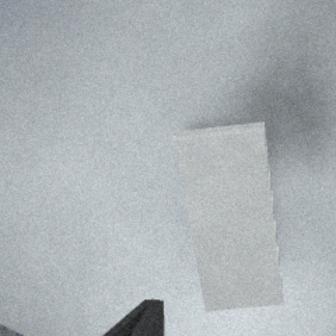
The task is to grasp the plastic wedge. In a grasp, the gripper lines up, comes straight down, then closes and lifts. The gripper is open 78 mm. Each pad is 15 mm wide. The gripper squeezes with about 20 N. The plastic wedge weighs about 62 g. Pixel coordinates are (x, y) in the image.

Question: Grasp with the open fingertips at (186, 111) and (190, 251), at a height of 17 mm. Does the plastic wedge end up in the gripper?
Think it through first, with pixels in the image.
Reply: Way in: clear.
The fingers overlap it by 7 mm from their tips.
They meet a corner or a slope.
That's too steep for friction to hold.
Answer: No
